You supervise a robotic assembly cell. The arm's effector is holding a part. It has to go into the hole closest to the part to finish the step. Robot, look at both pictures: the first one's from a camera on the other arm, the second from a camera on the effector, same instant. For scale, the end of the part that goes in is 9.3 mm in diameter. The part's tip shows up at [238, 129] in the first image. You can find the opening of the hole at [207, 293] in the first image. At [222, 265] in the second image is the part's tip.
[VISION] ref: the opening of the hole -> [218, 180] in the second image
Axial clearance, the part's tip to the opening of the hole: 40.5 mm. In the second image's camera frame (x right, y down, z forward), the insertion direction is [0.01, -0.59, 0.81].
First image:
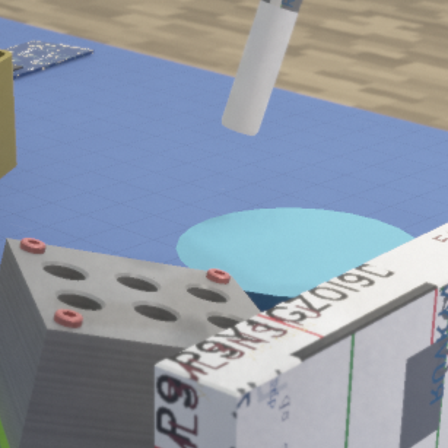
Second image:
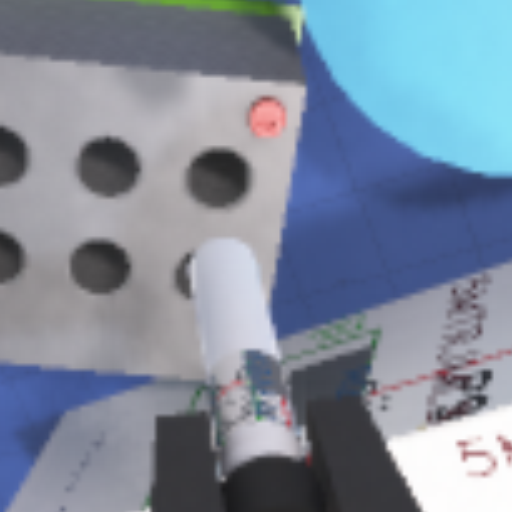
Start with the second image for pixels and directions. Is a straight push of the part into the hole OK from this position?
No. Tilt the part's back end 4° left, pivoting on its tip. Move the part 6 mm to the far side. Then slide it straight in.

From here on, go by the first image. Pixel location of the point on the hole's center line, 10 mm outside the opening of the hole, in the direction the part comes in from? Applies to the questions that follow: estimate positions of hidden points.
[218, 255]

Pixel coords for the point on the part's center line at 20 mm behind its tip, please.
[265, 49]

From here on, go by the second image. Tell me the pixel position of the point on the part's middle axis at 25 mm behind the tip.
[241, 358]

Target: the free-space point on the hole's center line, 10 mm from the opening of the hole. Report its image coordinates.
[220, 207]

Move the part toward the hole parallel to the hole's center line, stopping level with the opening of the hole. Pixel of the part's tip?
[214, 145]

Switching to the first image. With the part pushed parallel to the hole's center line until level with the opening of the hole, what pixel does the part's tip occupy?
[195, 283]

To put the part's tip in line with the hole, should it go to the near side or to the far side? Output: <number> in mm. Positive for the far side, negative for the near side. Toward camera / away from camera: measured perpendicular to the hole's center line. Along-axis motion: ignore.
-5

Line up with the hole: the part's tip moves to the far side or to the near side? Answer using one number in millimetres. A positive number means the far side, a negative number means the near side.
-5
